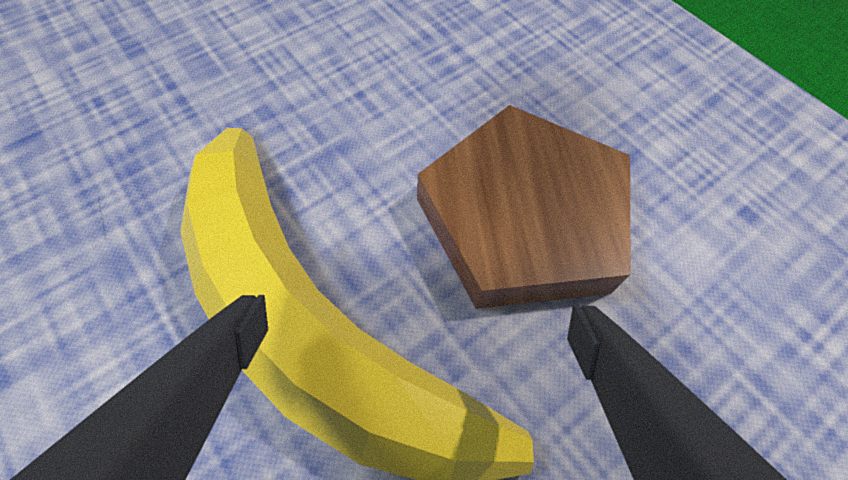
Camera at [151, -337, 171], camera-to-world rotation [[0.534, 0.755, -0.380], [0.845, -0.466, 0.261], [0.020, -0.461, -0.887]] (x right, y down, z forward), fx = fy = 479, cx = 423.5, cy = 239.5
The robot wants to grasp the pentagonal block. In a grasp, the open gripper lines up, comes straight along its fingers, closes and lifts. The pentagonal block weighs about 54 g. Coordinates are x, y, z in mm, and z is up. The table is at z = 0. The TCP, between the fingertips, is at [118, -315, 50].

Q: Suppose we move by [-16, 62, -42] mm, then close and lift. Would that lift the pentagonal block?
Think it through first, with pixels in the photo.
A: Open fingertips: [429, 232] and [633, 239]
Their height above the table: 8 mm
Way in: clear.
The fingers overlap it by 23 mm from their tips.
Width at the pads: 70 mm
Once gripped, the pads press on it about 20° from head-on.
Weight: about 54 g
Center of mass: [528, 206]
The pads can hold that.
Answer: Yes.

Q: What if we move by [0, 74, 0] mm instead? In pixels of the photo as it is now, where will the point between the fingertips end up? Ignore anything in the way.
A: [626, 192]
